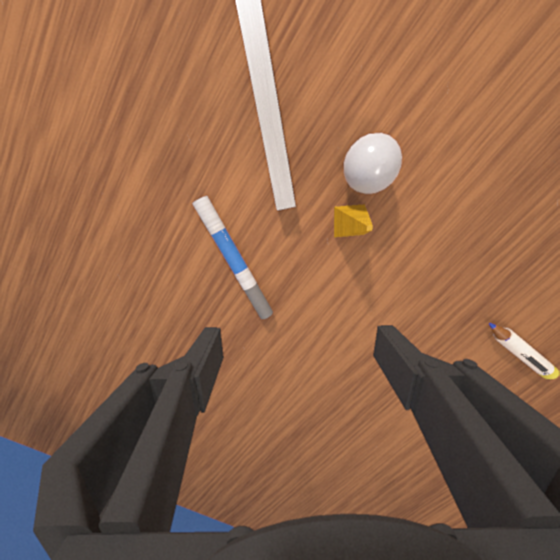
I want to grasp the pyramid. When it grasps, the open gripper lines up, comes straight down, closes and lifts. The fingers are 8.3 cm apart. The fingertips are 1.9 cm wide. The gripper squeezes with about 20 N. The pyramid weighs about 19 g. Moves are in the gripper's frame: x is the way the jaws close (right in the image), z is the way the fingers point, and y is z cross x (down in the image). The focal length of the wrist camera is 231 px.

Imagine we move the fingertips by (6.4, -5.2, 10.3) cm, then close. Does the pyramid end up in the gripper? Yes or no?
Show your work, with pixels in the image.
Open fingertips: (315, 223) and (408, 222)
Their height above the table: 3.6 cm
Way in: clear.
The fingers overlap it by 2.2 cm from their tips.
Width at the pads: 1.4 cm
Once gripped, the pads press on it about 15° from head-on.
Weight: about 19 g
Center of mass: (353, 222), 0.0 cm horizontally from the middle of where it's gripped
The pads can hold that.
Answer: Yes

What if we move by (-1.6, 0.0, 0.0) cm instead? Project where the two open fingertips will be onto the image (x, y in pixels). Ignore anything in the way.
(192, 342) and (344, 341)

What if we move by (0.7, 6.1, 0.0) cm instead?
(242, 423) and (373, 422)
